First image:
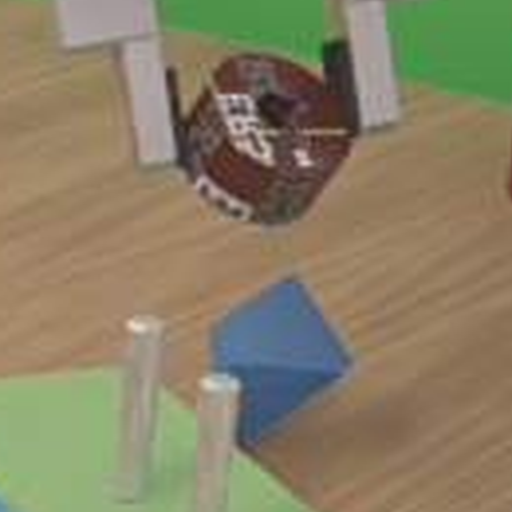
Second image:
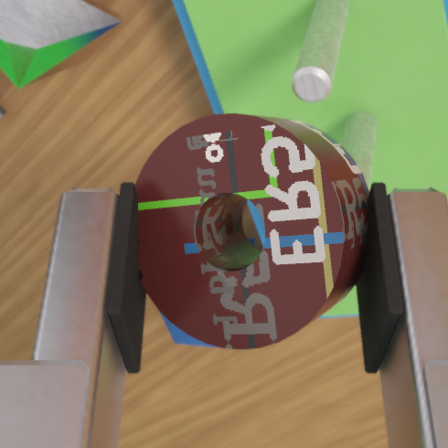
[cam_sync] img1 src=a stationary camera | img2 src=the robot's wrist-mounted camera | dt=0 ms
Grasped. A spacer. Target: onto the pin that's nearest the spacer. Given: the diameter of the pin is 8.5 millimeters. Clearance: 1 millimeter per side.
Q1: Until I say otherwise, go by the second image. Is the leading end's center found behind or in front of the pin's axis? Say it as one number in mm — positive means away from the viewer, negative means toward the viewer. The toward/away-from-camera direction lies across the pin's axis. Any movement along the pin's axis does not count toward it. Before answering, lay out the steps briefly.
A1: The second image: leading end at (273, 220), pin at (310, 87)
The first image: leading end at (246, 165), pin at (220, 379)
Let g be the gap along the axis, d the offset away from the second image's camera, and s the offset to the right in the second image
s ≈ -0.1 mm
In the second image it looks 21.1 mm out along the axis: 0.49 g + 0.87 d = 21.1
In the first image it looks 44.0 mm out along the axis: 0.93 g + 0.37 d - 0.02 s = 44.0
Solving: g = 48.5 mm, d = -3.1 mm
Answer: -3.1
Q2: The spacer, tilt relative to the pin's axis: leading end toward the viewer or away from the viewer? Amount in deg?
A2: Away, 29°
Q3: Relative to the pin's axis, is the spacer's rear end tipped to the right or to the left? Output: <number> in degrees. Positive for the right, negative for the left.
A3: -19
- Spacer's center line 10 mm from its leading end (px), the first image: (267, 133)
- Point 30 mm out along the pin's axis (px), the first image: (235, 246)
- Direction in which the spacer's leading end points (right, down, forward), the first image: [-0.31, 0.53, 0.79]
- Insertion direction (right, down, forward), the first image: [-0.05, 0.91, 0.42]
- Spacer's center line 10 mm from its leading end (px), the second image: (247, 227)
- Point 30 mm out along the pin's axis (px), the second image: (288, 168)
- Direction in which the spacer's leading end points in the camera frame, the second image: [0.41, -0.05, 0.91]
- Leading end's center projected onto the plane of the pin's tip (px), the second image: (313, 73)
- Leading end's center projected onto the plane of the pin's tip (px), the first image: (221, 384)
